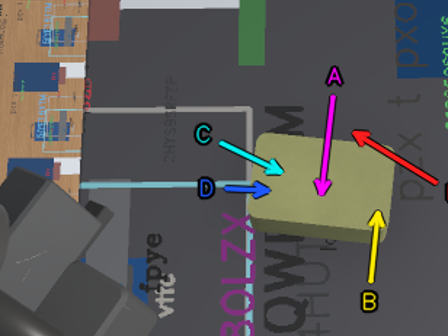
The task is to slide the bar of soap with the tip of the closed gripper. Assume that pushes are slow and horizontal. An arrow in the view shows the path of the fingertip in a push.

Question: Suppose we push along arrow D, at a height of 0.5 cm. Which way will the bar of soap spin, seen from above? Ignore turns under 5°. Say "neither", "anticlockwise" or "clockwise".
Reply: neither
